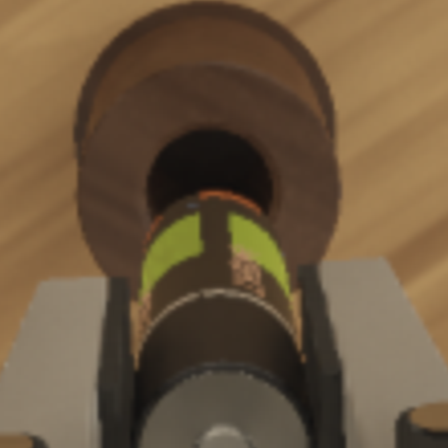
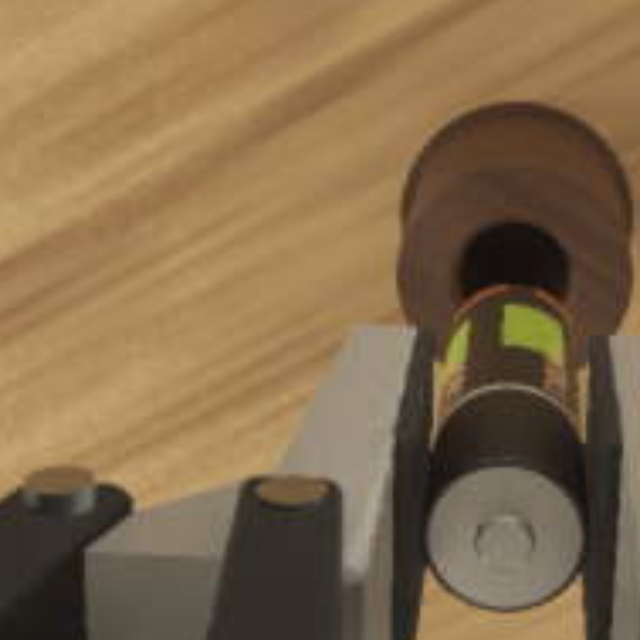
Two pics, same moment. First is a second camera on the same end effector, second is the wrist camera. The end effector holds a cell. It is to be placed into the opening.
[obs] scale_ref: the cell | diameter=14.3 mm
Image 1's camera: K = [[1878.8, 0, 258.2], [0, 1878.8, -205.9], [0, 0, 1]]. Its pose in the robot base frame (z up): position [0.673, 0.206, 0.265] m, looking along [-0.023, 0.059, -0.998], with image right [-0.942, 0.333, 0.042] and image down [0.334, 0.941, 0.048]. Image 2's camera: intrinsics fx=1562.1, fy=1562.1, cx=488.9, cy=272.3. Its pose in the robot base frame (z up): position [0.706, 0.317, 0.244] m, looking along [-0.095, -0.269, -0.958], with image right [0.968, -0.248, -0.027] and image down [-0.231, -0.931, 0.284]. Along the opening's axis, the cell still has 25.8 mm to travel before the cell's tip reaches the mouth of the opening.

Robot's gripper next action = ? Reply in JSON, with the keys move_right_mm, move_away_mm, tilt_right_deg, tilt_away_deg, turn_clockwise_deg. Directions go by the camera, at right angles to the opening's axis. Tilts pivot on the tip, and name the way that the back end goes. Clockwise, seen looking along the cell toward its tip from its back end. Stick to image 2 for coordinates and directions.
{"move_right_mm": -0.1, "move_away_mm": 0.0, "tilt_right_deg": 0, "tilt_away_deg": 0, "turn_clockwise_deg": 0}
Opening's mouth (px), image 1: [209, 193]
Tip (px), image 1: [212, 259]
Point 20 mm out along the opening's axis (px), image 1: [212, 243]
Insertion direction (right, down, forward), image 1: [-0.04, -0.05, 1.00]
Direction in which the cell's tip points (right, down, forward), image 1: [-0.04, -0.05, 1.00]
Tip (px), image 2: [512, 343]
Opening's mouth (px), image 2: [514, 279]
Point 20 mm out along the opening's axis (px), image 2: [512, 327]
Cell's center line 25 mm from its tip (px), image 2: [509, 425]
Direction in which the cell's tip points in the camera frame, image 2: [0.03, -0.28, 0.96]
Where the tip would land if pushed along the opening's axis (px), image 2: [514, 278]
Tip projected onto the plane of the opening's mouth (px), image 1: [208, 194]
